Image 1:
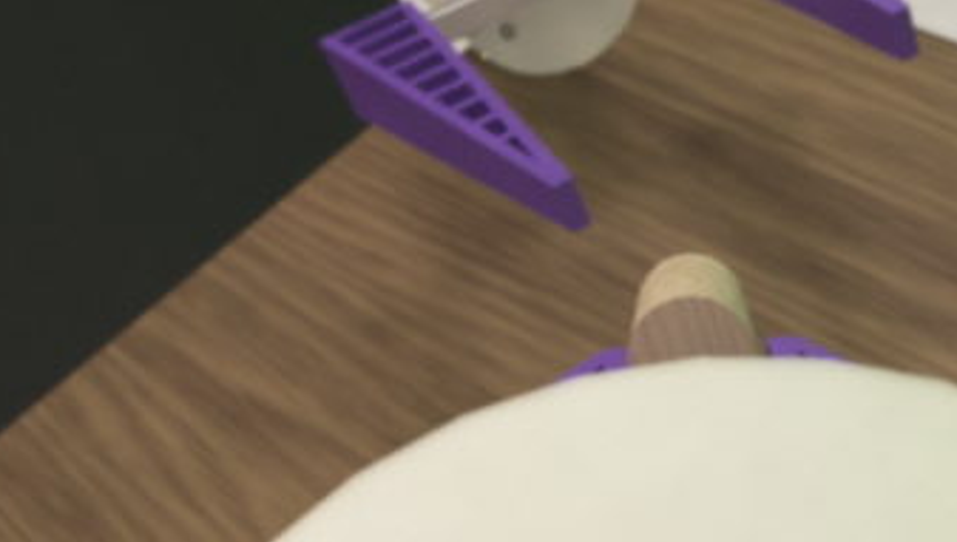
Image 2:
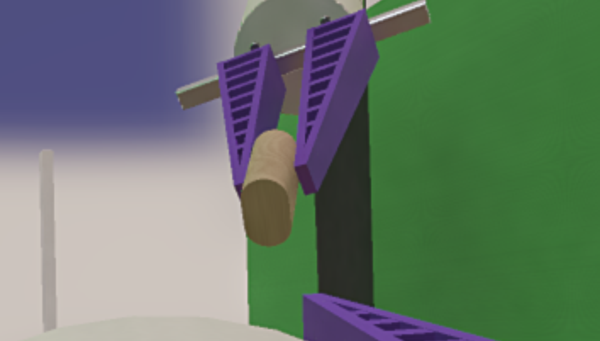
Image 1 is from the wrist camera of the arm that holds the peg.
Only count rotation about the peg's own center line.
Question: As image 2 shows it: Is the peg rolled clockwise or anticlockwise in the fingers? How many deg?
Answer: 14 degrees clockwise
